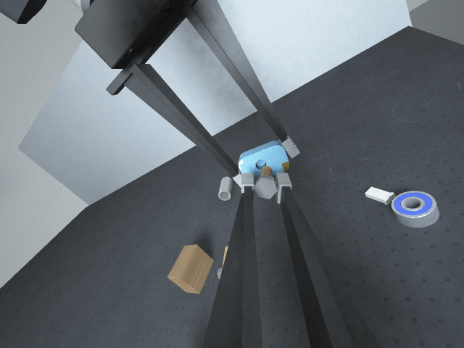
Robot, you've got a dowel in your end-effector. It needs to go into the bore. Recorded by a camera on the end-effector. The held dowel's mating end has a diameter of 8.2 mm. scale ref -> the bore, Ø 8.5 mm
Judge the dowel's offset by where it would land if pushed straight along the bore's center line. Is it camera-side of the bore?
No.
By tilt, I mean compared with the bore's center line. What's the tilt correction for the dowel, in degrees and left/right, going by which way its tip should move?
5° left
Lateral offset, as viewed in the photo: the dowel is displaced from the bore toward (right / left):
Right
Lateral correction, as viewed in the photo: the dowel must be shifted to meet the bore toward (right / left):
Left
